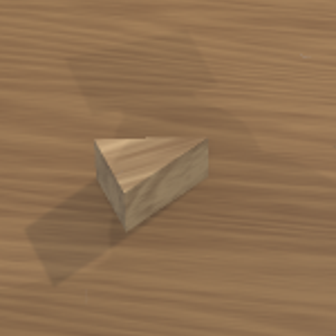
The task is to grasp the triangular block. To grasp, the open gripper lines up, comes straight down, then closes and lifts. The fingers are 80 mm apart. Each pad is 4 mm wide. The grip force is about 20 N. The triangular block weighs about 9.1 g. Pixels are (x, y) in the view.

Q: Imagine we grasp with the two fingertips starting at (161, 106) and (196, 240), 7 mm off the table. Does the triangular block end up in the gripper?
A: Yes.
